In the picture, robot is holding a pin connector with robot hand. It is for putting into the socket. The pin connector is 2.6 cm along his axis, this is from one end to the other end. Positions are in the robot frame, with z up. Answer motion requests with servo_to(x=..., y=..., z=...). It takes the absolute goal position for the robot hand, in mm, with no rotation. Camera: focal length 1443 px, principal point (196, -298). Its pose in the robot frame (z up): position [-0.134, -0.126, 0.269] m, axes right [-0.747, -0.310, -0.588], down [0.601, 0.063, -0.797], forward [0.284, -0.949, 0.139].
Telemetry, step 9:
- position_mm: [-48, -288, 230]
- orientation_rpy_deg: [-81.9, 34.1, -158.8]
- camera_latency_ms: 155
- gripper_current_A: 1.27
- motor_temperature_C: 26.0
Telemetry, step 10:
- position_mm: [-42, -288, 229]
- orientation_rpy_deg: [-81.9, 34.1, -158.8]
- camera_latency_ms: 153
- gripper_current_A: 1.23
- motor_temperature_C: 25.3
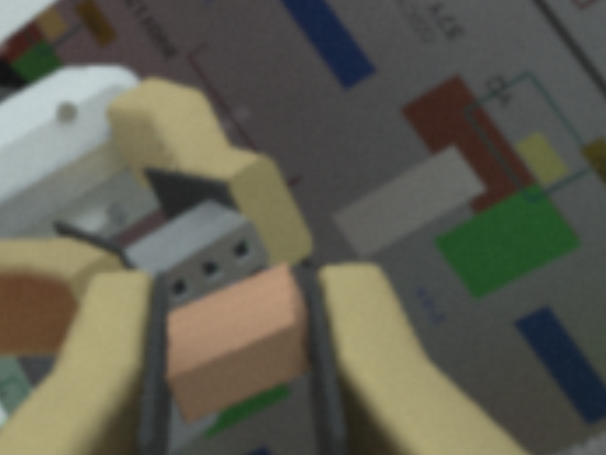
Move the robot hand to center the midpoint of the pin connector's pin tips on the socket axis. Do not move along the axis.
servo_to(x=-42, y=-288, z=229)

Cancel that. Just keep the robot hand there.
servo_to(x=-42, y=-288, z=229)

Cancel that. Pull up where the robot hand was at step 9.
[-48, -288, 230]
